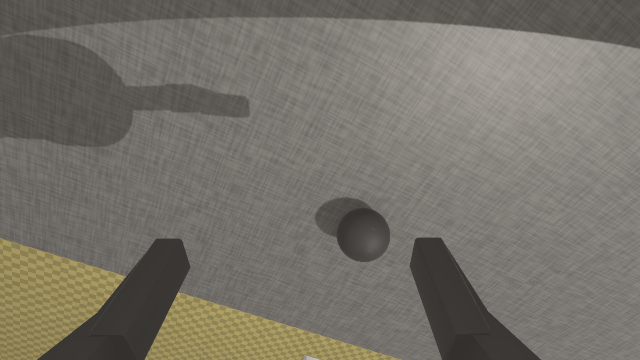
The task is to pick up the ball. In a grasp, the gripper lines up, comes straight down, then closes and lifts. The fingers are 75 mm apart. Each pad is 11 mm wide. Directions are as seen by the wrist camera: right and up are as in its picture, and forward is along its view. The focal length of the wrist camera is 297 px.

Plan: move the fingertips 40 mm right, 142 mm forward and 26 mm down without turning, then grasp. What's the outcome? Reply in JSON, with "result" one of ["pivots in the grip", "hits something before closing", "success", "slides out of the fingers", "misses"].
{"result": "success"}

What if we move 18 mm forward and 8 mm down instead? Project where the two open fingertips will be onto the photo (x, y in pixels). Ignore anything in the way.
(207, 261) and (397, 260)

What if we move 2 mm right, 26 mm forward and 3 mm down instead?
(219, 244) and (396, 243)

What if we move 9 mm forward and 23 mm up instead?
(197, 185) and (404, 184)

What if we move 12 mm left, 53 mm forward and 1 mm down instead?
(210, 229) and (357, 229)

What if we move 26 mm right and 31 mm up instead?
(264, 159) and (489, 158)

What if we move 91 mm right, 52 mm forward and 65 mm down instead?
(411, 355) and (558, 354)

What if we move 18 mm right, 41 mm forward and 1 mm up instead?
(263, 230) and (422, 229)

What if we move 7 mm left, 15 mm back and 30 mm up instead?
(137, 160) and (403, 158)
